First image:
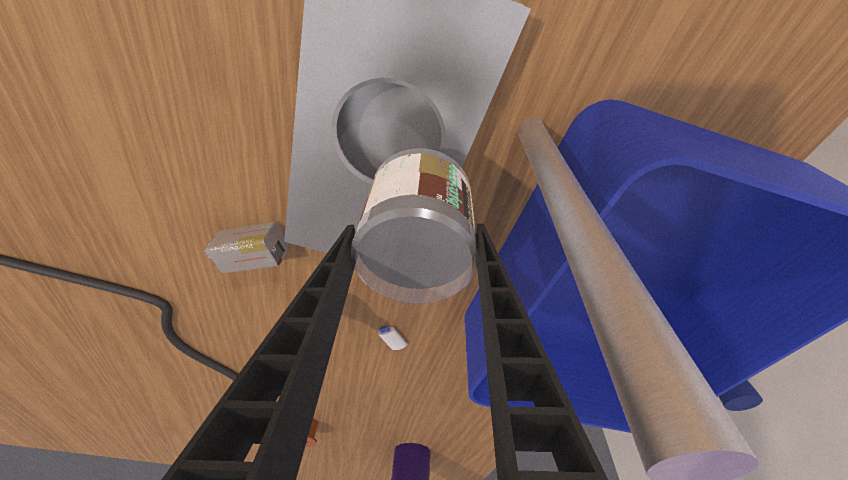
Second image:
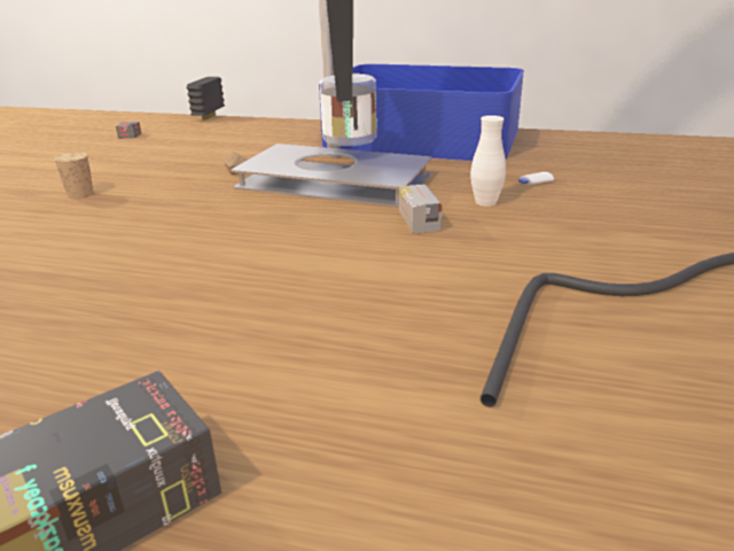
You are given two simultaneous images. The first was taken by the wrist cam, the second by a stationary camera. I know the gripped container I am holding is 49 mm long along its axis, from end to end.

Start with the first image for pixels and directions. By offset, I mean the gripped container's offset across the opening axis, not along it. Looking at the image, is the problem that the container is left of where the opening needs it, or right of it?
It's right of it.
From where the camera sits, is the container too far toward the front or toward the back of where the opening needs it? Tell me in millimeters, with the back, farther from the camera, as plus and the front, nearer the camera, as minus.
+15.9 mm
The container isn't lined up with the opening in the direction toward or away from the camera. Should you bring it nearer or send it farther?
Nearer
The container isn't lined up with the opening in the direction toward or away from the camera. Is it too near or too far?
Too far
